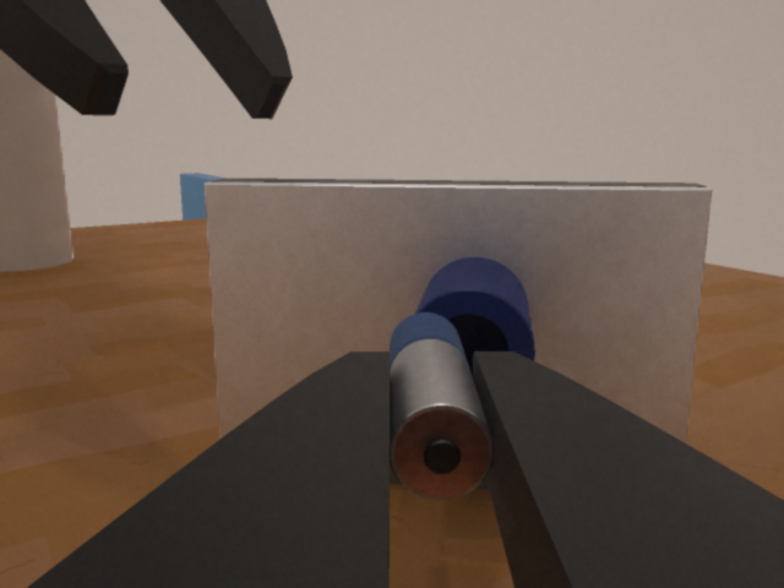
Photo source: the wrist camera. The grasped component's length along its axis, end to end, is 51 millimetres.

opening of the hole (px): (469, 352)
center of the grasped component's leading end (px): (424, 345)
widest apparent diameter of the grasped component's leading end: 70 px
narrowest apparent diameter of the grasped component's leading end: 67 px
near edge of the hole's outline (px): (477, 315)
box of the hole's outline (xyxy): [430, 314, 508, 389]
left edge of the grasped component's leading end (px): (390, 339)
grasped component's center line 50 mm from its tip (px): (441, 454)
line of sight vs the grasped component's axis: 17 degrees
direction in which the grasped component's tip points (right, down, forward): [0.00, -0.23, 0.97]
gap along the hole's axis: 5 mm
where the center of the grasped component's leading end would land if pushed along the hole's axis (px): (427, 338)
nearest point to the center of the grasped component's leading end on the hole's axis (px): (467, 360)
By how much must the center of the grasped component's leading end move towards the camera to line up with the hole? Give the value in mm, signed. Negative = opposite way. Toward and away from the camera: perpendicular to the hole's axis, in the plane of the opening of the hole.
-1
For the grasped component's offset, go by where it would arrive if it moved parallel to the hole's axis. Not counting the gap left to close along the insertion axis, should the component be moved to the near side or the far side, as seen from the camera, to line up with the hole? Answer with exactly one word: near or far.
far
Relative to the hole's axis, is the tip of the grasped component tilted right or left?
left
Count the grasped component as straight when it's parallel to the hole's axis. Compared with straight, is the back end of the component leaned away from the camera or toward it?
Toward the camera
